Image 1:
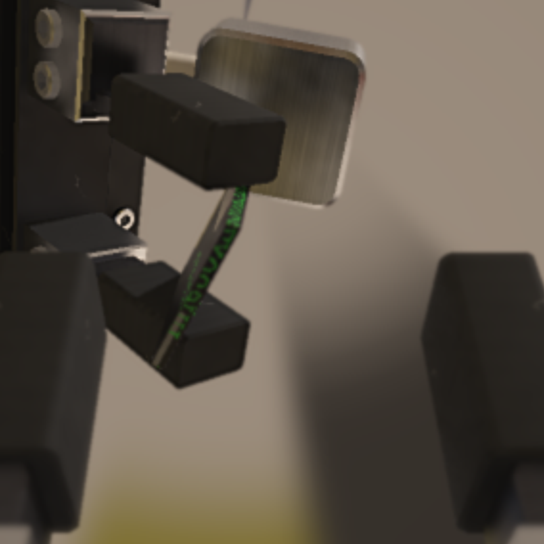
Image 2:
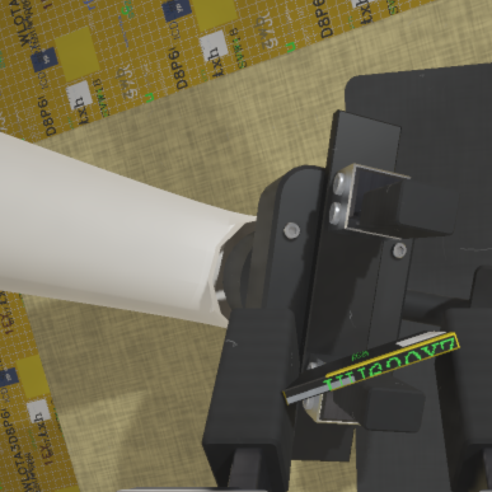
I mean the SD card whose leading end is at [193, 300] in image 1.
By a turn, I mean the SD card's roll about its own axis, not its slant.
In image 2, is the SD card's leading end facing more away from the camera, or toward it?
Away
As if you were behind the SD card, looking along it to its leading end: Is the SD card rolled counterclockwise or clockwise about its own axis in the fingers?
Counterclockwise
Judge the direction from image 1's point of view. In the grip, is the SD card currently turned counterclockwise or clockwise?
Clockwise
